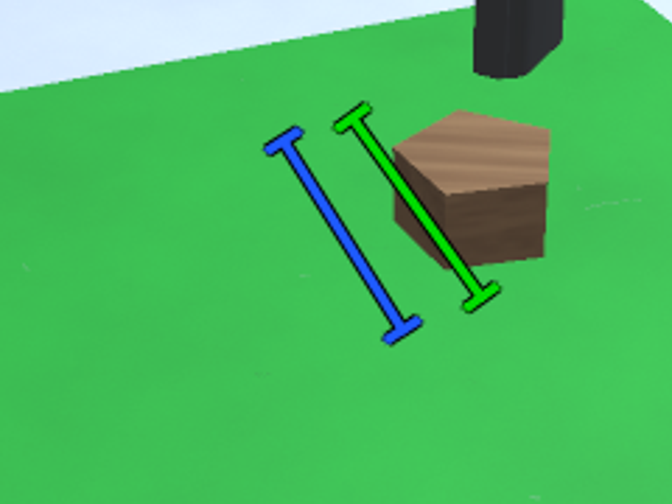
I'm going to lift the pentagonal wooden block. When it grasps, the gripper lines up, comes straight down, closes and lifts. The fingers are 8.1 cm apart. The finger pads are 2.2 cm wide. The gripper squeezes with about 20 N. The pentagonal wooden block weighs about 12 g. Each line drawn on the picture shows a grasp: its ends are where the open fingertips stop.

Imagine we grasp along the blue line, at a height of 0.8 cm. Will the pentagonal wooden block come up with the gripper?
No.
